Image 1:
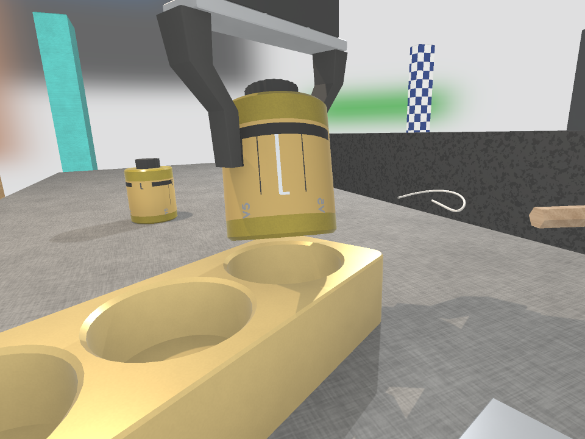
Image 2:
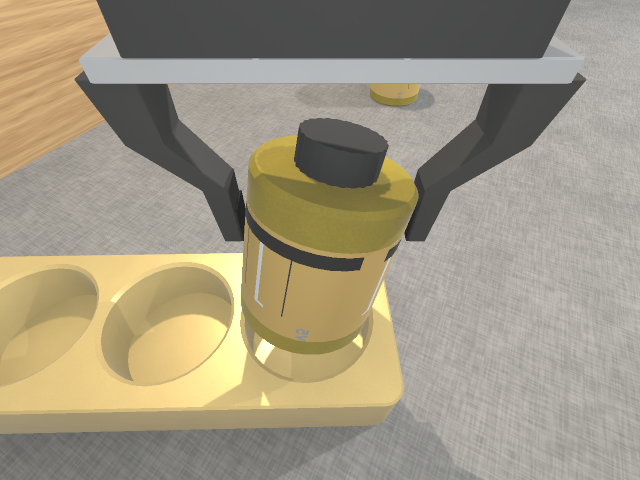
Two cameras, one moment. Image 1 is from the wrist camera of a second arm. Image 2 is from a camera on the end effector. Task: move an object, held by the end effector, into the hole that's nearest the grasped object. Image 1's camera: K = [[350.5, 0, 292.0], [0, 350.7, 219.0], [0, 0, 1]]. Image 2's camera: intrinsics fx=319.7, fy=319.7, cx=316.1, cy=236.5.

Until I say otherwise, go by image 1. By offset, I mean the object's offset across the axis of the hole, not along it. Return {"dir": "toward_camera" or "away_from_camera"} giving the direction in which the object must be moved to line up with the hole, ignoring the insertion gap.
{"dir": "away_from_camera"}

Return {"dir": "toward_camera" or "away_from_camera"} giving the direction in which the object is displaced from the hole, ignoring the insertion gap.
{"dir": "toward_camera"}

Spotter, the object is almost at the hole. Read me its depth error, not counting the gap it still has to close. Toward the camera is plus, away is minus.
+0.9 mm

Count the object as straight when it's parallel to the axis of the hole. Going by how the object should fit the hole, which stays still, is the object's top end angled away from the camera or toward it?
The top end is angled 16 degrees away from the camera.

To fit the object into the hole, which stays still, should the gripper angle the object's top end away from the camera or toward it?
Angle the top end 16 degrees toward the camera.

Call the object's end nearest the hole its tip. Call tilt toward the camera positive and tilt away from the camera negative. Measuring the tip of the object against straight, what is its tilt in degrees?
+16°

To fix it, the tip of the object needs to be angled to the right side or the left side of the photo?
It needs to be angled to the left side.

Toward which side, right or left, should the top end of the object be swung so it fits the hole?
right
